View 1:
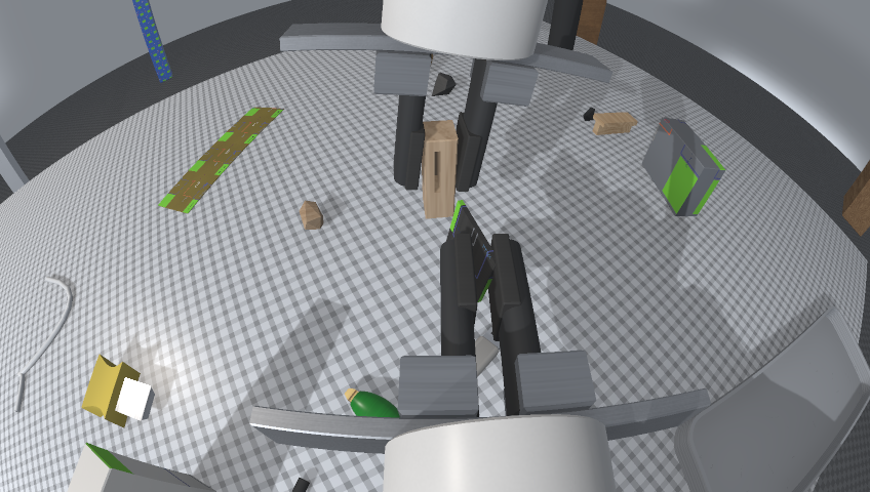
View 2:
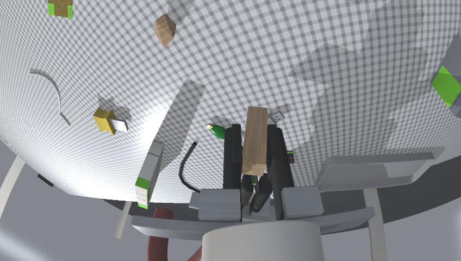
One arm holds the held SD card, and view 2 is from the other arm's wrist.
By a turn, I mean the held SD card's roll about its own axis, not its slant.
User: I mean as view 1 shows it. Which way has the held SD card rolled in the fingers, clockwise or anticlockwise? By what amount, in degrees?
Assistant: 11° clockwise
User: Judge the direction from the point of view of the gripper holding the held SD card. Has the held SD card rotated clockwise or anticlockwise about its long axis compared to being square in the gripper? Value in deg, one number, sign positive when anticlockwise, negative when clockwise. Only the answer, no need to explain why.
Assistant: -11
